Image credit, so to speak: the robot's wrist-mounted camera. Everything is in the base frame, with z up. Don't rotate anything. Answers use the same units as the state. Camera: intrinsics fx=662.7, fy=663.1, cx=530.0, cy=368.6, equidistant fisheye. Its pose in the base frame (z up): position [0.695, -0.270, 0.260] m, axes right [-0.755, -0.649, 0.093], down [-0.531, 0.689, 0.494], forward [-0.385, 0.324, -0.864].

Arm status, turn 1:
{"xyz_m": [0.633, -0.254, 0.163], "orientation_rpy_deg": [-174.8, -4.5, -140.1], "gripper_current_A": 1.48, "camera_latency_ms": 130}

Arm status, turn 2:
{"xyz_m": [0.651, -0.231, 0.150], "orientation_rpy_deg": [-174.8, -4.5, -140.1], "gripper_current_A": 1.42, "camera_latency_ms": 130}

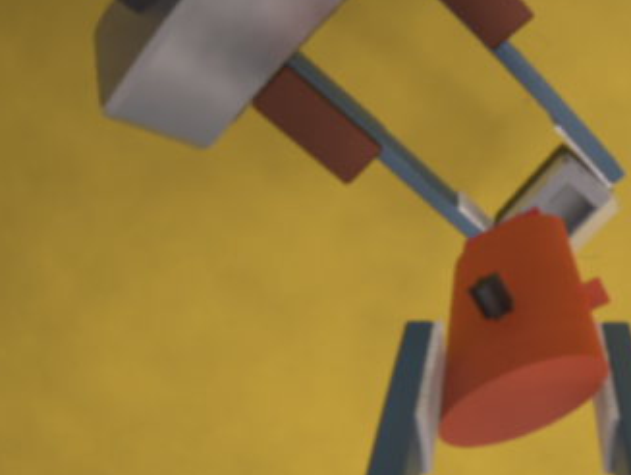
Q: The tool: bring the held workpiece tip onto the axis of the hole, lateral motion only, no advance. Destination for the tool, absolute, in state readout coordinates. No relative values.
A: [0.635, -0.234, 0.150]
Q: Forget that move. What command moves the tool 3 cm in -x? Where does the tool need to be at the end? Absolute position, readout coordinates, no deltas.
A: [0.621, -0.231, 0.150]
